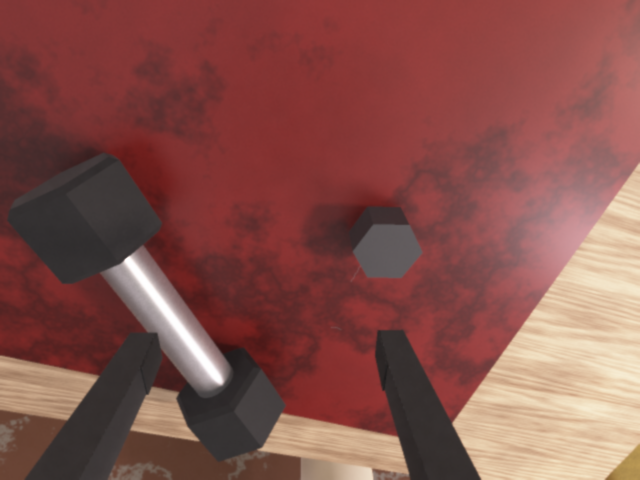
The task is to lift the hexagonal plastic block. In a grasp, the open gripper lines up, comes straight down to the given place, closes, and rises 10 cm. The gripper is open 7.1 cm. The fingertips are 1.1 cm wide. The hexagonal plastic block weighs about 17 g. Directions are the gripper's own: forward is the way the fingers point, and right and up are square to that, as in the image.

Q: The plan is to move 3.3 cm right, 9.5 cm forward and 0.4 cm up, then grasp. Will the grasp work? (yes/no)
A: no

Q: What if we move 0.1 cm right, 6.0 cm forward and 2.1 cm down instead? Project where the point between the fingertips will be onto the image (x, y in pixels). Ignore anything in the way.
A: (281, 291)

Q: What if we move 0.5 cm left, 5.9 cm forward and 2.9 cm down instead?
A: (268, 306)

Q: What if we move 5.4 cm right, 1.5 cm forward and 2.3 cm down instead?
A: (411, 360)

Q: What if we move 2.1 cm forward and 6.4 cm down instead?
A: (277, 421)

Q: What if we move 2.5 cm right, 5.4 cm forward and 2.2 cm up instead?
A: (334, 213)

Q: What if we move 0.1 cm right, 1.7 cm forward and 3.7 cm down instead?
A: (278, 385)

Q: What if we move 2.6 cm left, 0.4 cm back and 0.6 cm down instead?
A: (189, 368)
